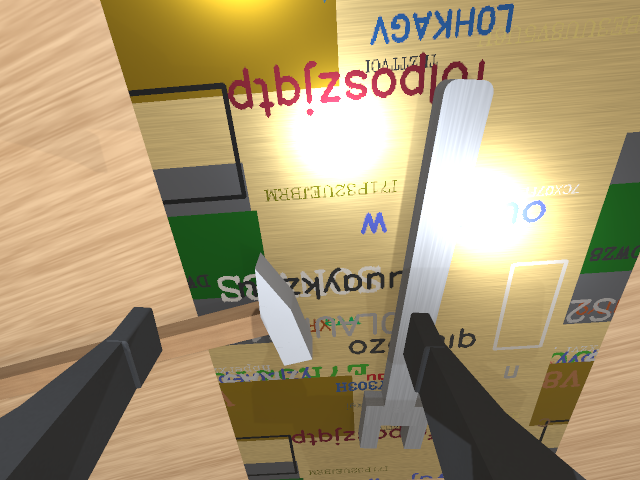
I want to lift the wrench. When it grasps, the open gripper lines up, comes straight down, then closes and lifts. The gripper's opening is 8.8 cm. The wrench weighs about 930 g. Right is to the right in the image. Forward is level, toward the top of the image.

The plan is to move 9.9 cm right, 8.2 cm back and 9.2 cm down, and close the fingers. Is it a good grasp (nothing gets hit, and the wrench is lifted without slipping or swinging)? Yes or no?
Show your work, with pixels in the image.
Open fingertips: [376, 328] and [496, 330]
Their height above the table: 0.8 cm
Way in: clear.
The fingers overlap it by 0.7 cm from their tips.
Width at the pads: 2.4 cm
Once gripped, the pads press on it head-on.
Weight: about 930 g
Center of mass: [412, 326], 0.1 cm horizontally from the middle of where it's gripped
The pads can hold that.
Answer: Yes
